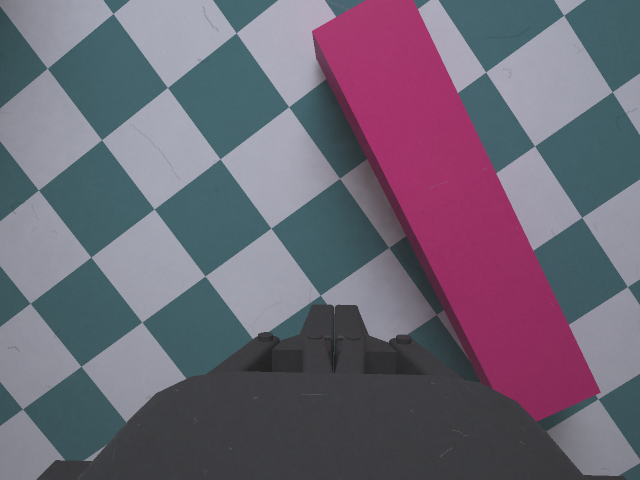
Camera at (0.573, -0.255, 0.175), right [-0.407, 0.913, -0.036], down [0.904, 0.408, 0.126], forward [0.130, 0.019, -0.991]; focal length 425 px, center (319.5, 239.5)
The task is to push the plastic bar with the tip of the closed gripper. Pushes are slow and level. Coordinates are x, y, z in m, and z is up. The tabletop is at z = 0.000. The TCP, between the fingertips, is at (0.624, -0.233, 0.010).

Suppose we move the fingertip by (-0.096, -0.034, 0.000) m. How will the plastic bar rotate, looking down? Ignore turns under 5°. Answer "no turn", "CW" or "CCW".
CW

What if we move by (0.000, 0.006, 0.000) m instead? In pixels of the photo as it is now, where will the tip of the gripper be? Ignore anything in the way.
(349, 332)

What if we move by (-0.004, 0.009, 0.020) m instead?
(362, 345)

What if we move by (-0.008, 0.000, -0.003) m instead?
(342, 306)
